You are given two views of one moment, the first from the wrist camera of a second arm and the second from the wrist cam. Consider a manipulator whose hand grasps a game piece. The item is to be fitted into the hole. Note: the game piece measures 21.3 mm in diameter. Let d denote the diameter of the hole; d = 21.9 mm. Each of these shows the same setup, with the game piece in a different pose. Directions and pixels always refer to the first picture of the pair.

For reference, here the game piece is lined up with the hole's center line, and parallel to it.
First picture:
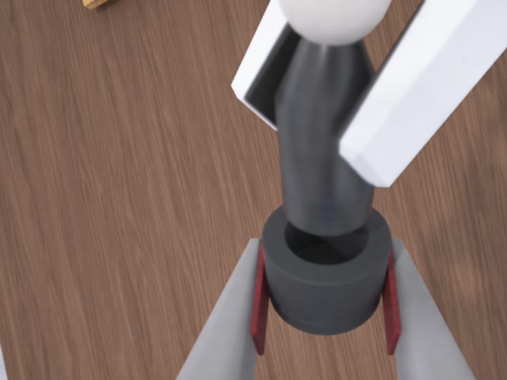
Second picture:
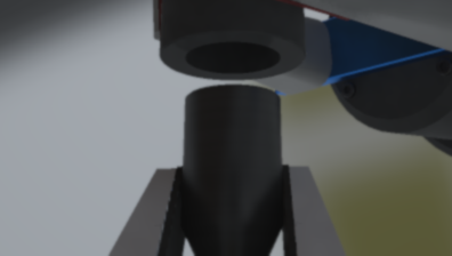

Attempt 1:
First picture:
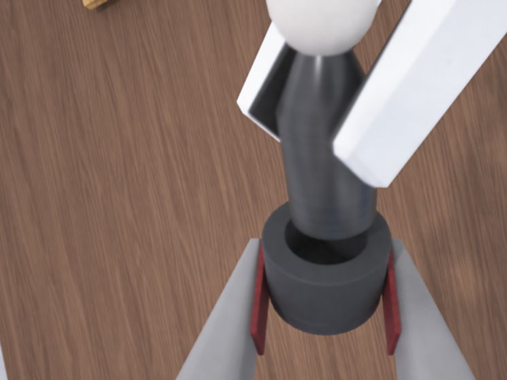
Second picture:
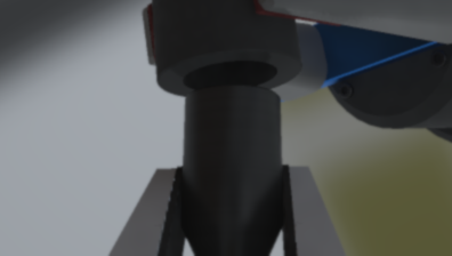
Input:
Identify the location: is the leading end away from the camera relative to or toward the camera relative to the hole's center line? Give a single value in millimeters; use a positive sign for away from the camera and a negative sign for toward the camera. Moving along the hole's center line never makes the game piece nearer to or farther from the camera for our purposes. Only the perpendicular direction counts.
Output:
+2
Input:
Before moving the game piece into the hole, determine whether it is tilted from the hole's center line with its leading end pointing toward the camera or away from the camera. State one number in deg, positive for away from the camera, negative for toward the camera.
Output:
-4
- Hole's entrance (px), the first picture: (326, 232)

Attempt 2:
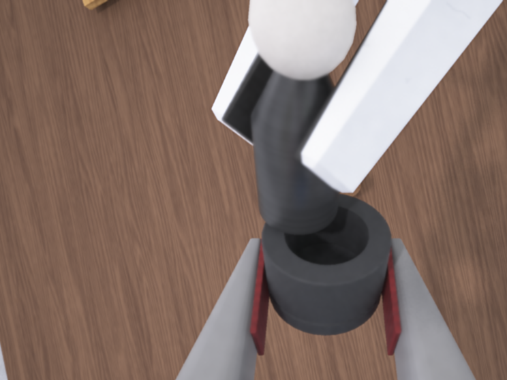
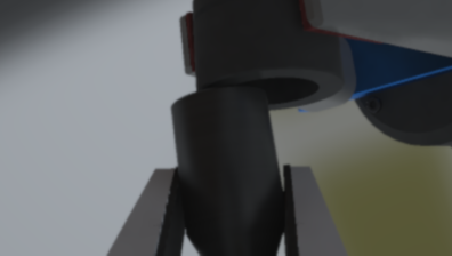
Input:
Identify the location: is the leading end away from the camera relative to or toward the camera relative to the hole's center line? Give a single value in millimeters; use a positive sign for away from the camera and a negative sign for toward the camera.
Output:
+9
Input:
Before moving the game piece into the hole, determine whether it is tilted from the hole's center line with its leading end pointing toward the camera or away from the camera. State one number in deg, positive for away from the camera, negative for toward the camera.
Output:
+4
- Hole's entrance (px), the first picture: (326, 232)
